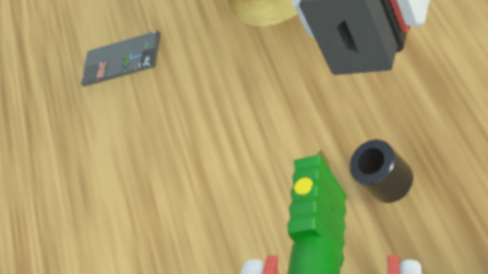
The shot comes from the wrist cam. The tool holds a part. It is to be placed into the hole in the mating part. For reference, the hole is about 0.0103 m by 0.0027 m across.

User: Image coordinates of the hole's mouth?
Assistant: x=346, y=37
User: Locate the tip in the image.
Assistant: x=323, y=155
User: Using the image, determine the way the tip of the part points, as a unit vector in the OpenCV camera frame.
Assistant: [0.01, -0.71, 0.70]
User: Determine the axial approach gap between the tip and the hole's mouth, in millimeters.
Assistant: 29.9 mm
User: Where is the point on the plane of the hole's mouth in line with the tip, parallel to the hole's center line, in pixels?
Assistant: x=353, y=51
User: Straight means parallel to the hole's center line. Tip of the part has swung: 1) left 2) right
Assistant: 1
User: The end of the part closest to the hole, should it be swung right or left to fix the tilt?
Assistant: It should be swung right.
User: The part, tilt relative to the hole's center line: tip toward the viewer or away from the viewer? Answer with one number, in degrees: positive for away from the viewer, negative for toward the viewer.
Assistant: 3
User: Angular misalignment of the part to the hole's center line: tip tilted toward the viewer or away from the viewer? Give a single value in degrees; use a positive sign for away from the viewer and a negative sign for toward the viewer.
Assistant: 3
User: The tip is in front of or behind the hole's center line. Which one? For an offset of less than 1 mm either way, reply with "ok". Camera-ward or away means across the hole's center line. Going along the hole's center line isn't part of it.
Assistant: Behind
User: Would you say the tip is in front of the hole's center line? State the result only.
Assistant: No
